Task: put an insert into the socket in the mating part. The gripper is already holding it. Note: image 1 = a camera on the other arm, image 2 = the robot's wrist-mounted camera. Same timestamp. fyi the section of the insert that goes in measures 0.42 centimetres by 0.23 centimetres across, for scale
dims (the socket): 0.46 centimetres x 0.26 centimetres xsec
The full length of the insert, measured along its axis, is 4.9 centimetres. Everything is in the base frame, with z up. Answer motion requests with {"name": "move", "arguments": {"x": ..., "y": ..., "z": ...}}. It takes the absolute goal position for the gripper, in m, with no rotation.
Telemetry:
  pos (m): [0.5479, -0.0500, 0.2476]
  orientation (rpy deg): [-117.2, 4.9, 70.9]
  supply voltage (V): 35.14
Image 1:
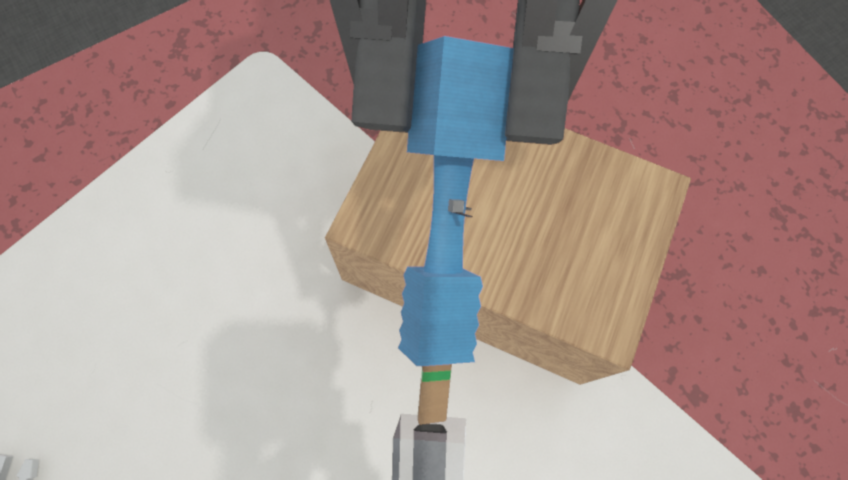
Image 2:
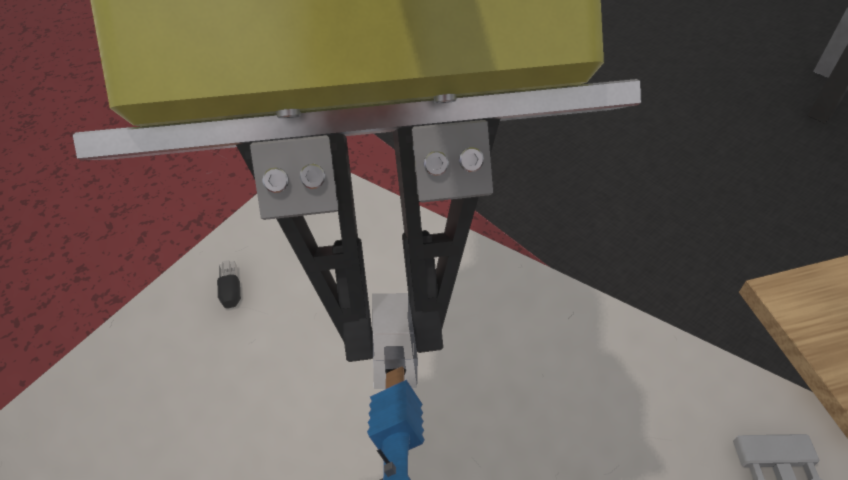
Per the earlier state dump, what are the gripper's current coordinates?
[0.5479, -0.0500, 0.2476]

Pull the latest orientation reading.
[-117.2, 4.9, 70.9]
